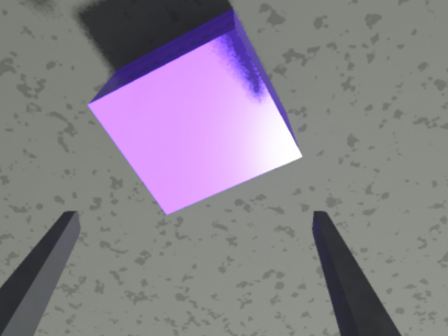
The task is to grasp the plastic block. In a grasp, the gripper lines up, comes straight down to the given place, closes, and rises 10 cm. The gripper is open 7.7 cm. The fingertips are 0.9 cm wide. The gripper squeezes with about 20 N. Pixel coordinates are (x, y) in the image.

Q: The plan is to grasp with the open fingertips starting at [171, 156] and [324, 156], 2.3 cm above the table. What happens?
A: A finger hits the plastic block on the way in.
